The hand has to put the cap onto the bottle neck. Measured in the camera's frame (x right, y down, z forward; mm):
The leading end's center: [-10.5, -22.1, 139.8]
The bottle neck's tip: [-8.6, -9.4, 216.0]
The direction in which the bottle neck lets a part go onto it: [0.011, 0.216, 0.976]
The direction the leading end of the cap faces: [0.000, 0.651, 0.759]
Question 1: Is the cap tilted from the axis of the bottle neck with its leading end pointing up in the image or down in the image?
Down
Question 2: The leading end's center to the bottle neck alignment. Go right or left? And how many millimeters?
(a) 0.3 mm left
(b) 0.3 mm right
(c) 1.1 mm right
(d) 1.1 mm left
c
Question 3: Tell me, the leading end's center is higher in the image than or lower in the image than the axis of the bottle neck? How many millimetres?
4.1 mm lower
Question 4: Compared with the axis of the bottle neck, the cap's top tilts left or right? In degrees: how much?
1° right
